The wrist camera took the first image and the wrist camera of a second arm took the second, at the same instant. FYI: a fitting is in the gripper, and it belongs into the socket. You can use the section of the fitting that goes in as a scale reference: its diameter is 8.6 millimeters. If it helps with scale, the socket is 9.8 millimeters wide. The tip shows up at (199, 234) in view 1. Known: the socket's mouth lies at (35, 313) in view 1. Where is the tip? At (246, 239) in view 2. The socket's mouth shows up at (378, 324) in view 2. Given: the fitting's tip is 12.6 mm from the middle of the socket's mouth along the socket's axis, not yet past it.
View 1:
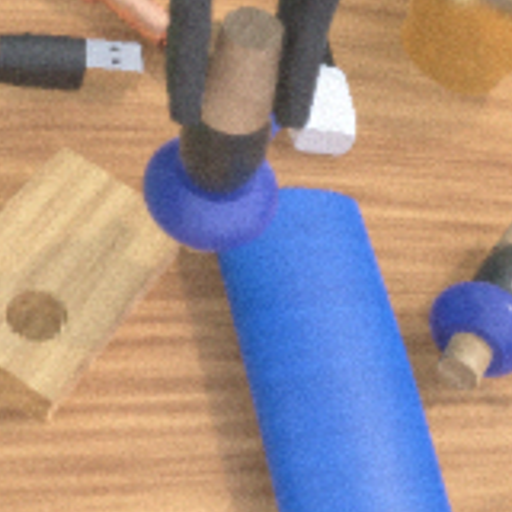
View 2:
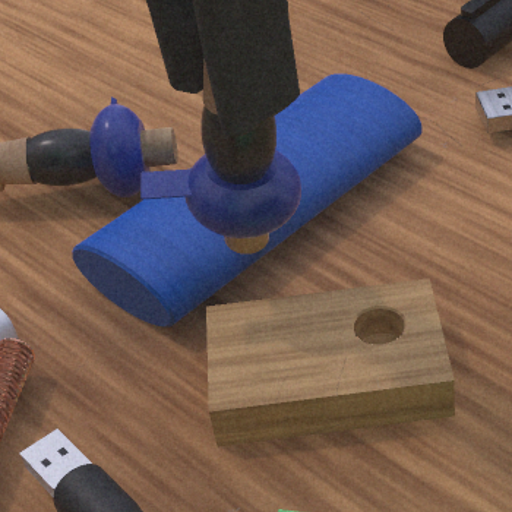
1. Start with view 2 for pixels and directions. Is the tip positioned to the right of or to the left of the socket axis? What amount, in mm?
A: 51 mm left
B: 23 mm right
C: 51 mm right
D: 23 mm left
D

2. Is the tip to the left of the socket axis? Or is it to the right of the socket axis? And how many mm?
23 mm left

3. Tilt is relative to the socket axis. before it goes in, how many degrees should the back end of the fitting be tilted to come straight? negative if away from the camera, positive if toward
-5°

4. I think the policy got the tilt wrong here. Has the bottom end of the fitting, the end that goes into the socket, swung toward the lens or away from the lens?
away

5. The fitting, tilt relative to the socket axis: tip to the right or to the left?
left

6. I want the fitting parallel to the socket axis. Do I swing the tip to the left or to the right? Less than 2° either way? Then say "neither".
right

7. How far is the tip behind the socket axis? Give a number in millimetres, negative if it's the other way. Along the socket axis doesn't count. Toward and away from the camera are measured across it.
15

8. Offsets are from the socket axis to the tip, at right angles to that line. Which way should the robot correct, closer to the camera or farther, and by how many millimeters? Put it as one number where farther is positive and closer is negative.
-15 mm
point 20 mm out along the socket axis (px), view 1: (52, 248)
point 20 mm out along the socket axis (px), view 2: (373, 244)
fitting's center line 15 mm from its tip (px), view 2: (242, 180)
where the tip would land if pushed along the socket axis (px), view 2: (255, 287)
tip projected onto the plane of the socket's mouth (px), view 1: (180, 273)

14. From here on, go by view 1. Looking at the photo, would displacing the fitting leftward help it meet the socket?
Yes

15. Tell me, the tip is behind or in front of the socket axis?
behind

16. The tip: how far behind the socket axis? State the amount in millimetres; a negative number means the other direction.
18

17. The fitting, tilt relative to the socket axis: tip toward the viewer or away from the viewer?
away
